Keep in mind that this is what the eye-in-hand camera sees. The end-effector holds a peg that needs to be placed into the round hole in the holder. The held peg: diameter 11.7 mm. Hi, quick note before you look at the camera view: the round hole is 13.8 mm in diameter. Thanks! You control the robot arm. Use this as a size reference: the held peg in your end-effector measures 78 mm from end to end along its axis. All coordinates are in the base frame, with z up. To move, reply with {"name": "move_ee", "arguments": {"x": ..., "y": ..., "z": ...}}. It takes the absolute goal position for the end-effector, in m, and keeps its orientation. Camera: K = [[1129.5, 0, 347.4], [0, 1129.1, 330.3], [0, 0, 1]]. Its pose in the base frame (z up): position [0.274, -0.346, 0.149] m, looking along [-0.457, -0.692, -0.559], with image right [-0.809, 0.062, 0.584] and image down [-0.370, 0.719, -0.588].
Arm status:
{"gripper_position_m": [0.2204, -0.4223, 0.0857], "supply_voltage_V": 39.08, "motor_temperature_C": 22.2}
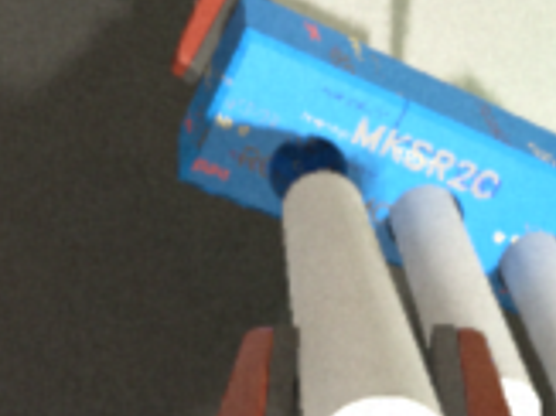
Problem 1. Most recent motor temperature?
22.2 C
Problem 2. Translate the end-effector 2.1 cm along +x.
{"name": "move_ee", "arguments": {"x": 0.2414, "y": -0.4223, "z": 0.0857}}
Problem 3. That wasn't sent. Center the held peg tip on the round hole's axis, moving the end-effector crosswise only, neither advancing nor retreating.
{"name": "move_ee", "arguments": {"x": 0.2167, "y": -0.4207, "z": 0.0803}}
